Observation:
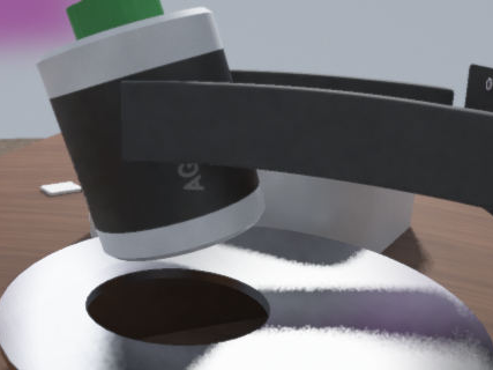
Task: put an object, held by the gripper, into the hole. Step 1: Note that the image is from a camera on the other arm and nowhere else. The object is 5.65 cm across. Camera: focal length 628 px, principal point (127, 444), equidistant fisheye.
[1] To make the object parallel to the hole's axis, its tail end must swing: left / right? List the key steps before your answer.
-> Lower end at (184, 229)
50 mm back along its center line: (140, 88)
If it were straight, that would be at (187, 82)
The difference has a component of 46.8 px left
At about 3.21 px/mm, that's 46.8 / 3.21 = 14.6 mm
Its tail end leans asin(14.6 / 50) = 17° that way, so its lower end points right
=> right
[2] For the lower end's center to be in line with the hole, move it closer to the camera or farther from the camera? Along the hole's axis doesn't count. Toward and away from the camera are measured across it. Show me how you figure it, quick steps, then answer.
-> Lower end at (184, 229), hole at (177, 301)
Gap along the axis ≈ 15.5 mm
Pushed straight in, it lands at (183, 271)
Its miss has a component of 30.5 px farther from the camera
Scale that way ≈ 1.17 px/mm
Offset = 30.5 / 1.17 = 26.1 mm
=> closer
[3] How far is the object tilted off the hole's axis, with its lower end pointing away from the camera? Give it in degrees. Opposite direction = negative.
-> -1
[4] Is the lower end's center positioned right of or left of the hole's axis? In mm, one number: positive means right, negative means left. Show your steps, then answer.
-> Lower end at (184, 229), hole at (177, 301)
Gap along the axis ≈ 15.5 mm
Pushed straight in, it lands at (183, 271)
Its miss has a component of 4.6 px right
Scale that way ≈ 3.04 px/mm
Offset = 4.6 / 3.04 = 1.5 mm
=> 1.5
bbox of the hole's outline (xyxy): [85, 268, 269, 345]
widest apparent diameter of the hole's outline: 185 px
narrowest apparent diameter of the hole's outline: 77 px
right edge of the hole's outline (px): (269, 306)
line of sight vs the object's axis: 74°
